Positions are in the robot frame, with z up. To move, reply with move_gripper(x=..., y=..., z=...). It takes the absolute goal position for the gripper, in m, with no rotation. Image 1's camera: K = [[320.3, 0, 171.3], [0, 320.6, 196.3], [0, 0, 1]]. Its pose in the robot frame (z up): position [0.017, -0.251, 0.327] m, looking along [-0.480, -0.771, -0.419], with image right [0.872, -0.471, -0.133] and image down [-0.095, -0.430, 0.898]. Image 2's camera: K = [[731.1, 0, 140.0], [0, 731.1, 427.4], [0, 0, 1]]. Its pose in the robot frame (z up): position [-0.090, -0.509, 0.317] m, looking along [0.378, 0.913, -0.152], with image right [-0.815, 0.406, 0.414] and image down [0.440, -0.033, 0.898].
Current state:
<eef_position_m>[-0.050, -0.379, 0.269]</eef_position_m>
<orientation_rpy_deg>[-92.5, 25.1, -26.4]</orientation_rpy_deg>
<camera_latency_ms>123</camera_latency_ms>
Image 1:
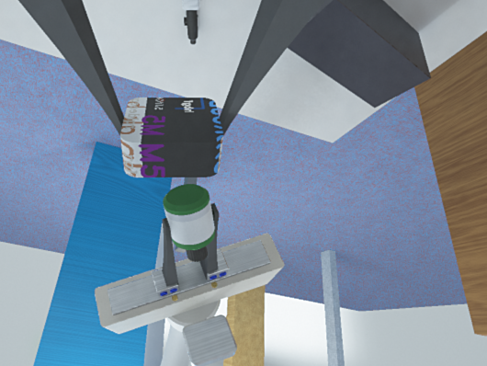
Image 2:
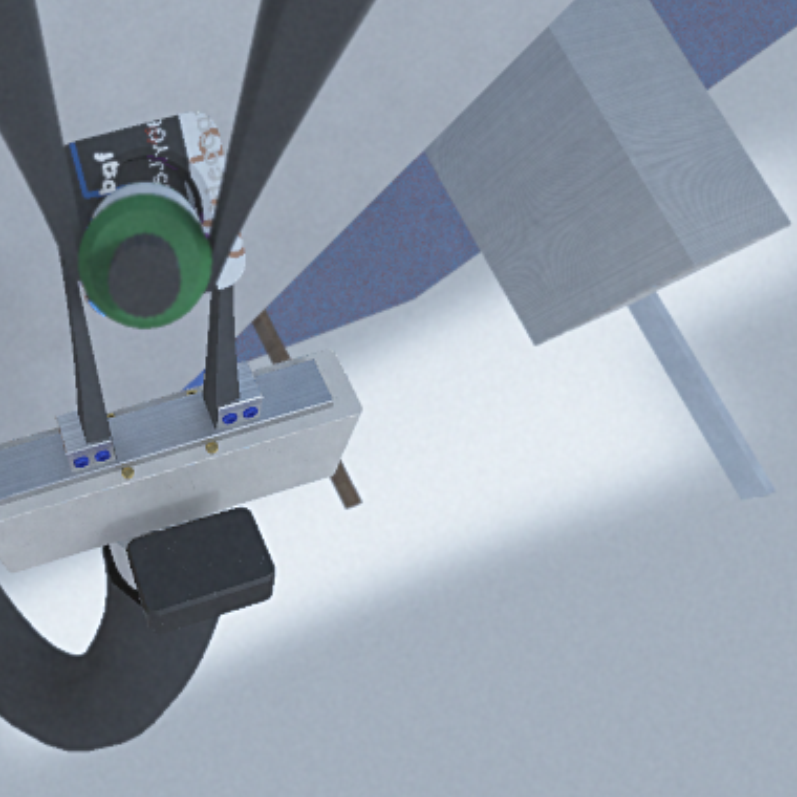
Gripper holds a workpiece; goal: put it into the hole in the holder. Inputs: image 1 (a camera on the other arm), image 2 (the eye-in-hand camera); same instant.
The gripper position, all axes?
[-0.050, -0.379, 0.269]
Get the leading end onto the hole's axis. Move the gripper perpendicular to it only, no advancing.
move_gripper(x=-0.057, y=-0.378, z=0.265)
